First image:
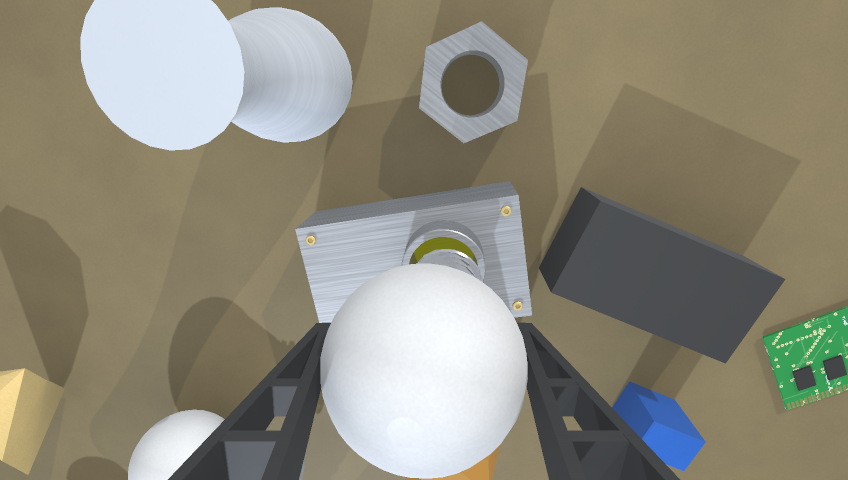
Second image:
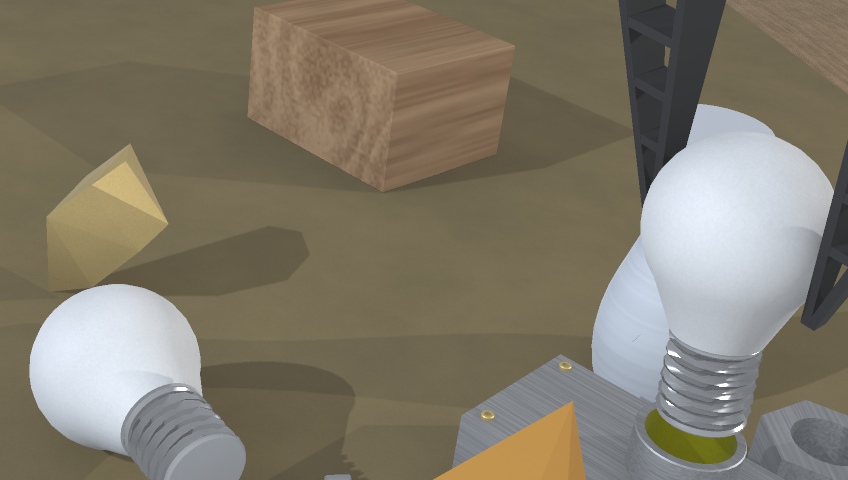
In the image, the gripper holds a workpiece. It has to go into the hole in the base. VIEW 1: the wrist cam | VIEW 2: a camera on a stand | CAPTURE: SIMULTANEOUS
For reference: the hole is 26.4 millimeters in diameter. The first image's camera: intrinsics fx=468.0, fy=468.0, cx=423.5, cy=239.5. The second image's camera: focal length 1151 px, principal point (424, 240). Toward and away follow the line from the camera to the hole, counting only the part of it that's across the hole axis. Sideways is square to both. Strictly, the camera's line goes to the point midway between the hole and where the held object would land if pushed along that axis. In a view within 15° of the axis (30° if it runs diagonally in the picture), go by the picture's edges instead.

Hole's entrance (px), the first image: (443, 270)
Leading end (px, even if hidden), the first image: (447, 281)
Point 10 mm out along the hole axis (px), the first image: (442, 280)
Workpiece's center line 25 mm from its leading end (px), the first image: (439, 310)
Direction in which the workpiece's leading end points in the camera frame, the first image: [0.15, -0.28, 0.95]
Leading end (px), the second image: (700, 414)
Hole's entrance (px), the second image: (690, 433)
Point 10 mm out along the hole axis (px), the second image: (699, 405)
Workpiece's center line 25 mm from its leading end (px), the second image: (716, 335)
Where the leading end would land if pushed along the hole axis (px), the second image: (693, 437)
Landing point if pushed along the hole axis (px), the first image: (447, 272)
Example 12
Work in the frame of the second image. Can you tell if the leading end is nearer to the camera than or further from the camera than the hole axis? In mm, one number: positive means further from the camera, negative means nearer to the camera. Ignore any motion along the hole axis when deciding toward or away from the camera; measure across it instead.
-2
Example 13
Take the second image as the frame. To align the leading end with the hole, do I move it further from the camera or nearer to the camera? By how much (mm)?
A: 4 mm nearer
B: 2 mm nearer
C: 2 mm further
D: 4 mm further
C
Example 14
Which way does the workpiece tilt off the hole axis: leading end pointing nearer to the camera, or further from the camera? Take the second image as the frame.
Nearer
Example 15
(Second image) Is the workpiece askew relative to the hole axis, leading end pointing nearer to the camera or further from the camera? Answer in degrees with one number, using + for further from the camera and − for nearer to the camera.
-3
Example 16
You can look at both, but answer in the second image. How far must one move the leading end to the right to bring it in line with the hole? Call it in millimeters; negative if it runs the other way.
-1
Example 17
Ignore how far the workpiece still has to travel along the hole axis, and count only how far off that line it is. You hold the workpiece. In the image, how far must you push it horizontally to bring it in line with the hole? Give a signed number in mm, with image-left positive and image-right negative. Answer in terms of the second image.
+1 mm
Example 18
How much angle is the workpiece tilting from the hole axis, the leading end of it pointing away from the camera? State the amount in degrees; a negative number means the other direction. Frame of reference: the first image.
1
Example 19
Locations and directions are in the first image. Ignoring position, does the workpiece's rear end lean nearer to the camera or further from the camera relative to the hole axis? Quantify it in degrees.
1 degree nearer
